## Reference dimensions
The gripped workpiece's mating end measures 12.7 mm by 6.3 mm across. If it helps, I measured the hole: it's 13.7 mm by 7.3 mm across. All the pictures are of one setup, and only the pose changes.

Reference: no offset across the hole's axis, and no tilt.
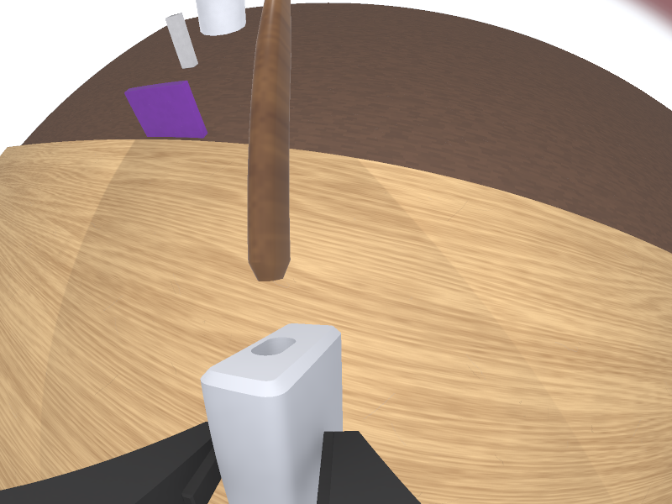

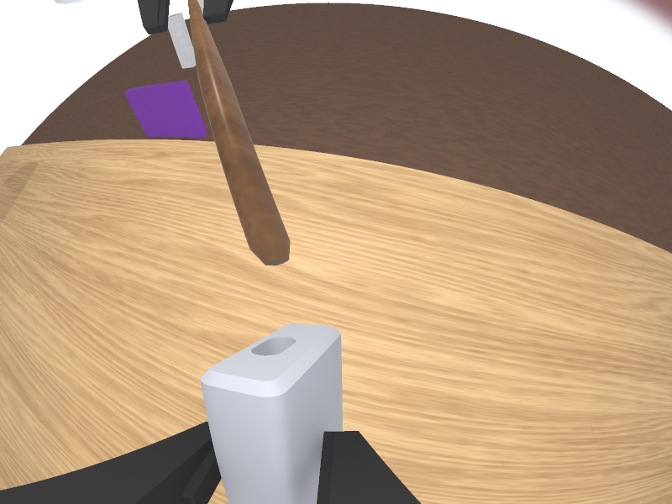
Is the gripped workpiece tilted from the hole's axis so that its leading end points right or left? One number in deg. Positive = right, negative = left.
19
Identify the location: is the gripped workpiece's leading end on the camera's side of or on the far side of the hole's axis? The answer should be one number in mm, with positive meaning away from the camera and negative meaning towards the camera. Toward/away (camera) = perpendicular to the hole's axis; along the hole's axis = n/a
-1
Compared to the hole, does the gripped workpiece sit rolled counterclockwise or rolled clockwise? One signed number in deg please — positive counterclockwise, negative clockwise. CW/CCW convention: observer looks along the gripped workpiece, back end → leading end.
0
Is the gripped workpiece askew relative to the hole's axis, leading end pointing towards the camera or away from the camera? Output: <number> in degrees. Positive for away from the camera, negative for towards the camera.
-15
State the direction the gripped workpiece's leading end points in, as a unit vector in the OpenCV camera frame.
[0.39, 0.91, -0.16]

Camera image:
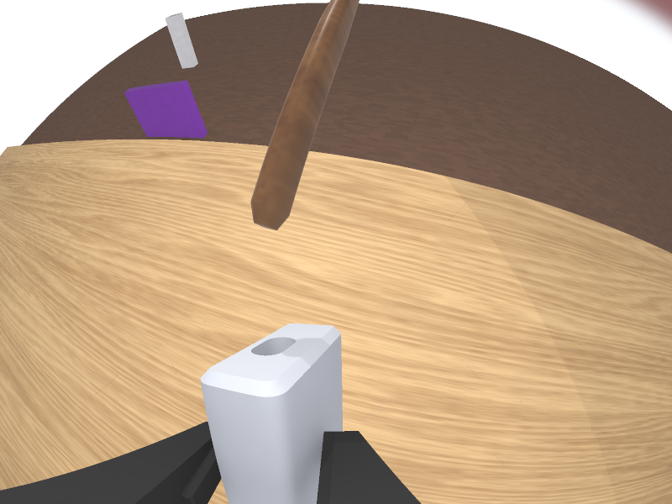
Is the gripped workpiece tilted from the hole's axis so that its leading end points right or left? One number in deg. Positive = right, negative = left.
-17
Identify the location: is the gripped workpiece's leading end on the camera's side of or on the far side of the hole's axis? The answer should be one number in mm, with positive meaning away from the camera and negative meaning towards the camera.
1
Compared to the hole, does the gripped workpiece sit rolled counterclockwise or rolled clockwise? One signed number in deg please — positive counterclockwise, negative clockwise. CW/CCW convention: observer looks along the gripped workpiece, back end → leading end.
2
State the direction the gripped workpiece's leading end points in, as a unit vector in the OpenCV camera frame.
[-0.26, 0.96, -0.03]

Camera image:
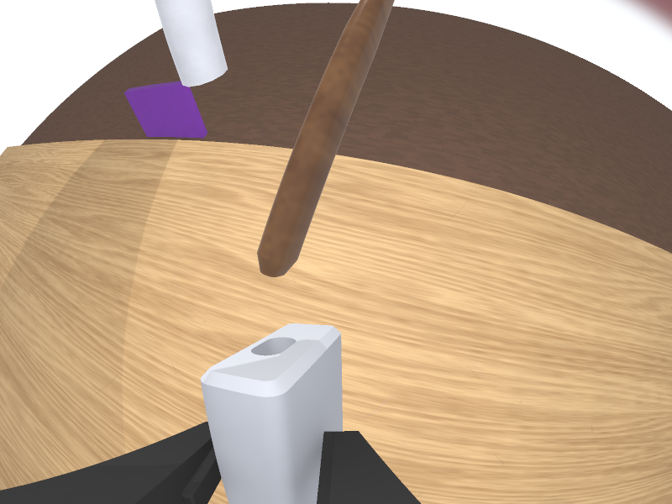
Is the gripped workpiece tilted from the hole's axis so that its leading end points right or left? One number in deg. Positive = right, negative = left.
-19
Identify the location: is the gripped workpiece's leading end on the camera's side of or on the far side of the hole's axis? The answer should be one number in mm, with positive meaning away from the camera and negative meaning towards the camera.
0
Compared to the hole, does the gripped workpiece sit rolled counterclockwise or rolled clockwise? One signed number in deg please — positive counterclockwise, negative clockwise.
0
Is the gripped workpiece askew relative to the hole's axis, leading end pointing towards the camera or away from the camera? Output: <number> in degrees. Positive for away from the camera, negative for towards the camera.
12
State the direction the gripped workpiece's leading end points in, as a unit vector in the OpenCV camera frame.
[-0.34, 0.93, 0.14]

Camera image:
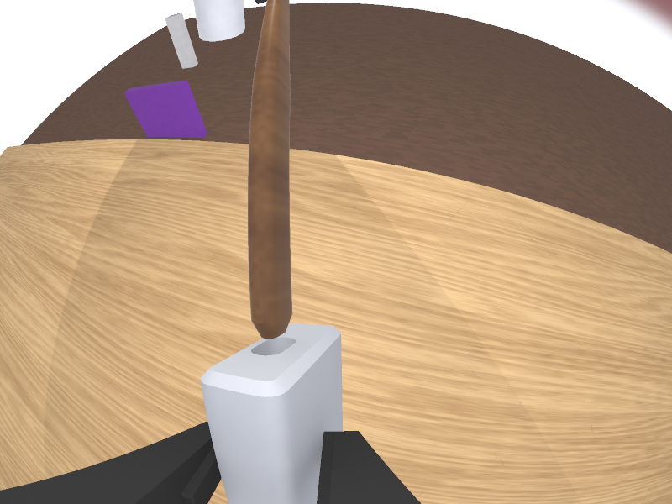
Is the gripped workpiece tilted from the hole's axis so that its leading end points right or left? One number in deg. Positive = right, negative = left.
0
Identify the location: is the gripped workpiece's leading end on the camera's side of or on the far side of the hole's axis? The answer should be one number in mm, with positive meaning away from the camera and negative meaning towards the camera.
0
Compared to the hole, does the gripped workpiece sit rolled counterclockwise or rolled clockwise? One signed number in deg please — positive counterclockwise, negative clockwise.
0
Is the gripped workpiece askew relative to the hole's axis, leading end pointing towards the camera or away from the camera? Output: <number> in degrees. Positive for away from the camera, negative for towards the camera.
0
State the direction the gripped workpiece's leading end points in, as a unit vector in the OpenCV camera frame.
[0.02, 1.00, 0.01]

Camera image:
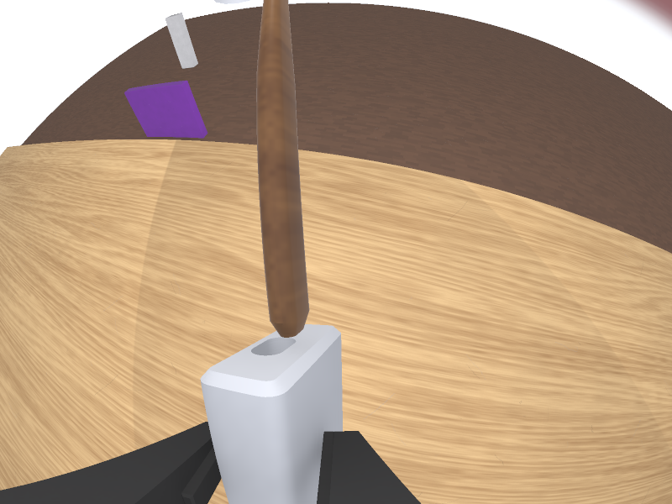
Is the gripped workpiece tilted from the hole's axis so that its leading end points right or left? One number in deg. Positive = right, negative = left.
3
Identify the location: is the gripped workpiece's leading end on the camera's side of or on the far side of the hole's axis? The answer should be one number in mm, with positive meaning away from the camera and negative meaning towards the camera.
0
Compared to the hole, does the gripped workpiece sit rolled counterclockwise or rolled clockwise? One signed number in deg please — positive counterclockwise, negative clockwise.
0
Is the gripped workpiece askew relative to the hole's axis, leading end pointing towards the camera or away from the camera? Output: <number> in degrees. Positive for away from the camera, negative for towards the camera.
3
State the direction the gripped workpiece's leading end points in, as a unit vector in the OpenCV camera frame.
[0.07, 0.99, 0.08]

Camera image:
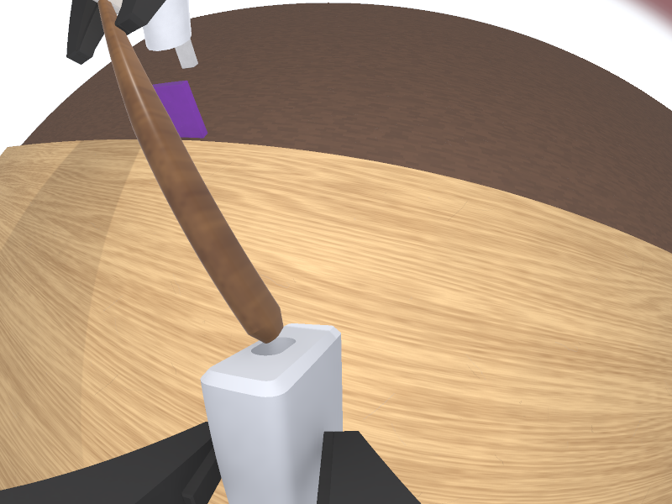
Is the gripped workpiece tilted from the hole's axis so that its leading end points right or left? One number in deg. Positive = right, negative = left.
30
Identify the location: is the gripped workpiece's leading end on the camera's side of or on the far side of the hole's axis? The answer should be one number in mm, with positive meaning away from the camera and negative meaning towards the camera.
0
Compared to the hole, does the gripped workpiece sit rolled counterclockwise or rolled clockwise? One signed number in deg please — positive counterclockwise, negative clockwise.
7
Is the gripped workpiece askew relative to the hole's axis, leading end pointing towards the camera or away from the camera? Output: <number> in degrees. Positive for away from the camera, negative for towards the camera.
0
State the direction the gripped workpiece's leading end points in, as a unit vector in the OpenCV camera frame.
[0.51, 0.85, 0.12]
